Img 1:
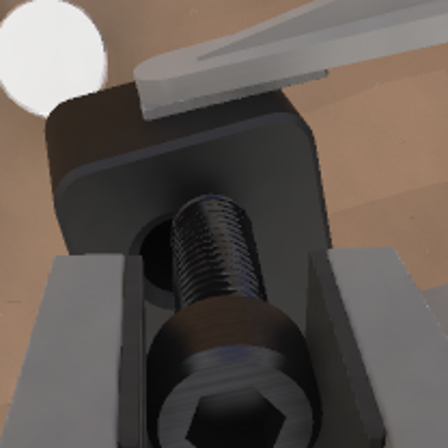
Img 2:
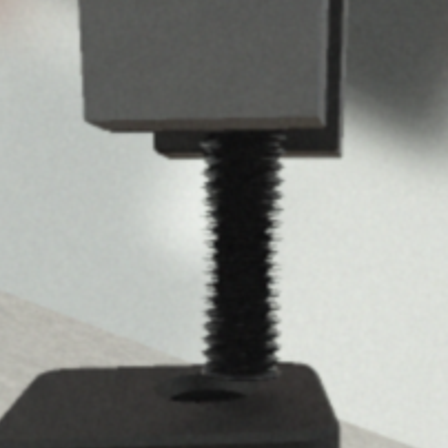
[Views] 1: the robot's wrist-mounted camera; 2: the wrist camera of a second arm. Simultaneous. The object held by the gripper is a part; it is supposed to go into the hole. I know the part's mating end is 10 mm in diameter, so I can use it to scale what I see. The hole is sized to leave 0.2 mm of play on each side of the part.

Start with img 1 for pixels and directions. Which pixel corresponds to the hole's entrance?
(182,261)
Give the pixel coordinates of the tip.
(211,230)
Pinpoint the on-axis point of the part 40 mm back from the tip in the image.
(235,424)
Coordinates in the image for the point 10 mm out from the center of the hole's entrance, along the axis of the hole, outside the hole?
(195,300)
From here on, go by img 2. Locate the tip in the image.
(241,375)
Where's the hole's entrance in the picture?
(207,387)
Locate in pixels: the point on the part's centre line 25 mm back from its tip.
(242,160)
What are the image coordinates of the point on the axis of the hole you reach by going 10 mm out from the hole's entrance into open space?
(203,309)
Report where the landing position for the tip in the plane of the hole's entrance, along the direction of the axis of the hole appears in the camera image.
(241,395)
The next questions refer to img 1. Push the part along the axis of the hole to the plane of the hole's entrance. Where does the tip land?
(207,221)
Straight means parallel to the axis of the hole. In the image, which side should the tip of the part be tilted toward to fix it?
Left
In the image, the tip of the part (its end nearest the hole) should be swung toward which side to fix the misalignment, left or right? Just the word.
left
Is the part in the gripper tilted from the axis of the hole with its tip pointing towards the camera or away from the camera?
away
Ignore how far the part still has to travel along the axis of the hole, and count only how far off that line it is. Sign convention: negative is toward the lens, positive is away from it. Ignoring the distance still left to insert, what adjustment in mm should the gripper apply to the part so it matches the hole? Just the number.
3.9
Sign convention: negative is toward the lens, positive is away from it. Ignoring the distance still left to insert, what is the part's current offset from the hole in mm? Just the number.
-3.9
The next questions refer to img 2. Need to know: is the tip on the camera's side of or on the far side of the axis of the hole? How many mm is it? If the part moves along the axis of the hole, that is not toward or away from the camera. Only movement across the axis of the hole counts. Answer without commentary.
camera's side, 4.3 mm
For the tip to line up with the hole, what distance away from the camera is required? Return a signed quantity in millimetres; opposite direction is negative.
4.3
